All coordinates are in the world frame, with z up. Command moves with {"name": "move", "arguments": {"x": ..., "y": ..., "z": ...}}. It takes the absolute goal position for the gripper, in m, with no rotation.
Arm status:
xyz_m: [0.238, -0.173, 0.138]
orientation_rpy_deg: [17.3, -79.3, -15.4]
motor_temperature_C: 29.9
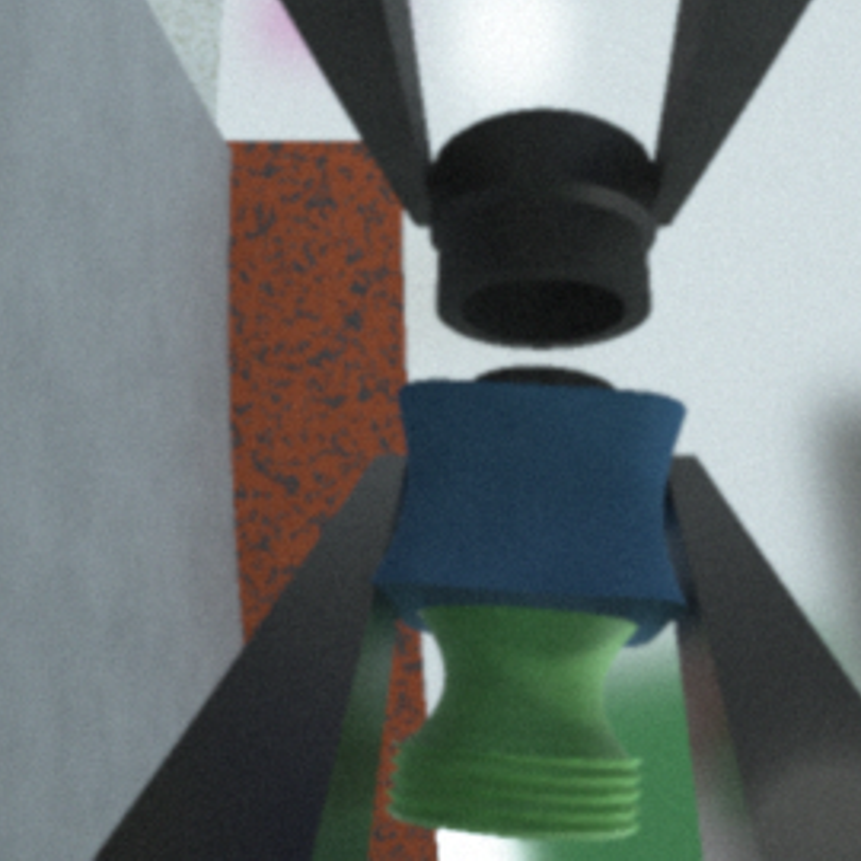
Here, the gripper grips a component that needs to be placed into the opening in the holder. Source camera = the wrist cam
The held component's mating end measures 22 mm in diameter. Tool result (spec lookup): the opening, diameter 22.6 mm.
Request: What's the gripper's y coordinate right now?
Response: -0.173
